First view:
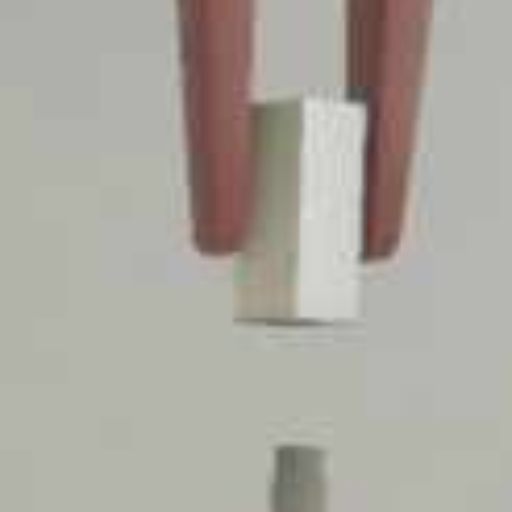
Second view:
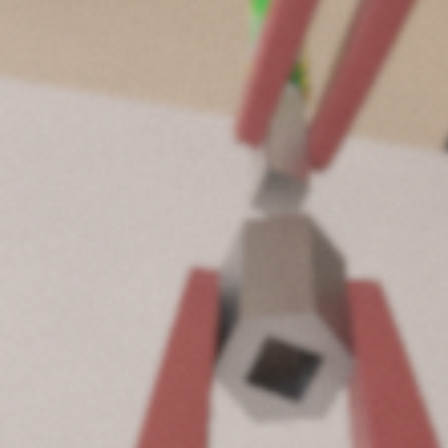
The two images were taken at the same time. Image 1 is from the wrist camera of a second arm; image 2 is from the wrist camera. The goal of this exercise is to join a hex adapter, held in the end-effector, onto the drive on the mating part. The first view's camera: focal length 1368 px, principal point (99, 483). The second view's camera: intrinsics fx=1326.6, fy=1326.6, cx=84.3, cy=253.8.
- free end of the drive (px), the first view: (300, 445)
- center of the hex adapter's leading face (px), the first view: (293, 324)
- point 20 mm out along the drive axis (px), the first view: (306, 265)
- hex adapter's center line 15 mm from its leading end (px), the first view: (298, 189)
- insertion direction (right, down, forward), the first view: [-0.02, 1.00, 0.07]
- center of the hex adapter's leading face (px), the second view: (281, 262)
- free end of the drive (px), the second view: (280, 196)
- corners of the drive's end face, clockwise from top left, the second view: (267, 166), (313, 184), (292, 225), (247, 207)
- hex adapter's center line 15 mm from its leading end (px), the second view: (283, 327)
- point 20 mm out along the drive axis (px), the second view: (281, 271)
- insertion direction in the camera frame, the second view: [0.12, -0.47, 0.87]
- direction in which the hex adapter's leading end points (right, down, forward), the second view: [0.12, -0.47, 0.87]
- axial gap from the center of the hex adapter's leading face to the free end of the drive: 13.6 mm
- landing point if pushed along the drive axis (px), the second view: (280, 212)
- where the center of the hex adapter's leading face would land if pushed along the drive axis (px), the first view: (289, 444)

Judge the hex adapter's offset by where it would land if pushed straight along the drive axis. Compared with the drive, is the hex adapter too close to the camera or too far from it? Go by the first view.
Too far

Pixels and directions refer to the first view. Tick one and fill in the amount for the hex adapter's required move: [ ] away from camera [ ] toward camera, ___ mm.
Toward camera, 2.1 mm

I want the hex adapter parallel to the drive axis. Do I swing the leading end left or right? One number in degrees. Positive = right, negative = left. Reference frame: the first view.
0

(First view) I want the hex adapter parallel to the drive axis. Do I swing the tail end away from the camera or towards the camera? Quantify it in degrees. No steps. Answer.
0°

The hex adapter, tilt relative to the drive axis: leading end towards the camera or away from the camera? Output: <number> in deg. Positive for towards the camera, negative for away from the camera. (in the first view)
0

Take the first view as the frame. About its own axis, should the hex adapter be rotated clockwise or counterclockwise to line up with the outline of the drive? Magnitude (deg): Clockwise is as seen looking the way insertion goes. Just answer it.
0°
